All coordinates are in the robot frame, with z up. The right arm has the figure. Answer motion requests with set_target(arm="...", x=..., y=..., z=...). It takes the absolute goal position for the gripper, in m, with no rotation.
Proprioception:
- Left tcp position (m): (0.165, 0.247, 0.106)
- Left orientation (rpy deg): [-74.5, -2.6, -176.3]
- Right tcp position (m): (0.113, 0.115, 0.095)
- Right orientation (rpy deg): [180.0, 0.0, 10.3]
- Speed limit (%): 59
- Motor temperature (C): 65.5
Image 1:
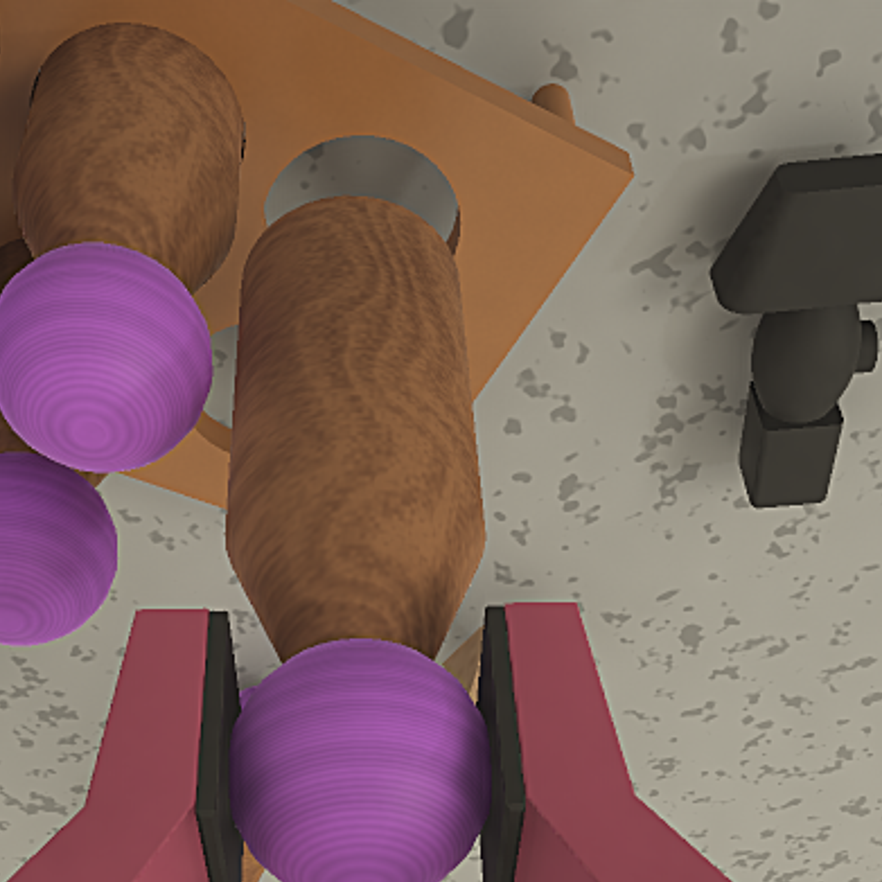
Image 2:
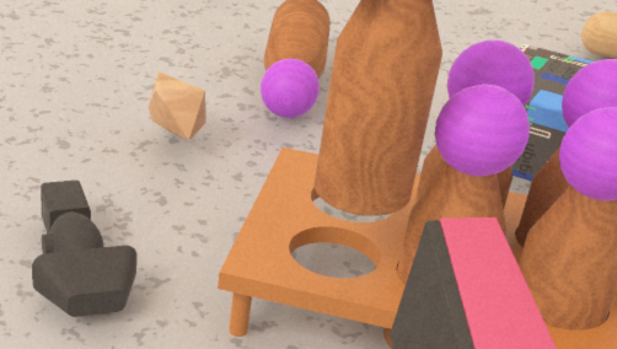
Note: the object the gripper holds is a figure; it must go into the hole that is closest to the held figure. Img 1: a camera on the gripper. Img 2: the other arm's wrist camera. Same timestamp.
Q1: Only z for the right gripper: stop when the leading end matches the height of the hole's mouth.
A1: set_target(arm="right", x=0.113, y=0.115, z=0.073)

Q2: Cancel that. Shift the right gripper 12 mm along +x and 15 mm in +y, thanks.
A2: set_target(arm="right", x=0.125, y=0.130, z=0.095)
